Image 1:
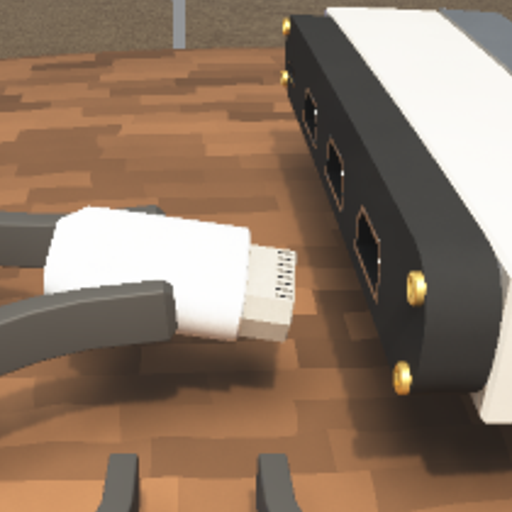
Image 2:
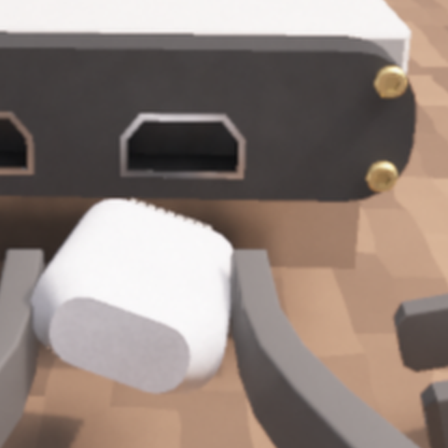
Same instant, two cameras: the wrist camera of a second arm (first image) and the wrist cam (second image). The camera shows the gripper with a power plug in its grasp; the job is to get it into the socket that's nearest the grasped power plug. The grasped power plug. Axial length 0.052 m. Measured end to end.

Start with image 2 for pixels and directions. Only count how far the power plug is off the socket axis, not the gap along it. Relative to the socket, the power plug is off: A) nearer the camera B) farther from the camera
B
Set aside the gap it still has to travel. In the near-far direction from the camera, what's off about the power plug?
It's too far from the camera.
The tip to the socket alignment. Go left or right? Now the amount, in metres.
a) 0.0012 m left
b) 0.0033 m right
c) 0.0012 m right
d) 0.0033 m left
b
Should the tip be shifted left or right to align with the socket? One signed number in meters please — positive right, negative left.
0.0033
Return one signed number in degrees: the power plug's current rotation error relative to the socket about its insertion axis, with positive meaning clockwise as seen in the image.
17
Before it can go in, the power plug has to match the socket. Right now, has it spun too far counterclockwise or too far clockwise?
clockwise
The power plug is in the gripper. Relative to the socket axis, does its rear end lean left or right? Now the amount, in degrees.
Left, 6°
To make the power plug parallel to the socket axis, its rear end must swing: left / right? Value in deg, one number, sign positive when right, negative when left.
6
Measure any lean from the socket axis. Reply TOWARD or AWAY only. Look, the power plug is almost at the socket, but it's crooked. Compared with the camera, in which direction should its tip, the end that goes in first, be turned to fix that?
TOWARD
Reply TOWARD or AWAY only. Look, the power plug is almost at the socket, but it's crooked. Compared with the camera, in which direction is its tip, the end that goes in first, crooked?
AWAY
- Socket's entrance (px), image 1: (367, 248)
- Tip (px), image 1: (291, 291)
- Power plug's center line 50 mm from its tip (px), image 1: (60, 258)
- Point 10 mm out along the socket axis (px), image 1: (320, 248)
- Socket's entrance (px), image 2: (182, 146)
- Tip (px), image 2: (162, 237)
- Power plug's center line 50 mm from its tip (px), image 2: (121, 339)
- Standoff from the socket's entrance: 0.0151 m
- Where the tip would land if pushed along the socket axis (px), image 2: (164, 205)
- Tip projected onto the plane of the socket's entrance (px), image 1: (359, 289)
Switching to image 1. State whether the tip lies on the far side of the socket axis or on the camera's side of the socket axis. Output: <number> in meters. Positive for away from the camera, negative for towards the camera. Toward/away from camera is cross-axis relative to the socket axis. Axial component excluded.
0.0089
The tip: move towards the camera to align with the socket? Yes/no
Yes
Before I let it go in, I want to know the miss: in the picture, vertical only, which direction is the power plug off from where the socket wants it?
Down
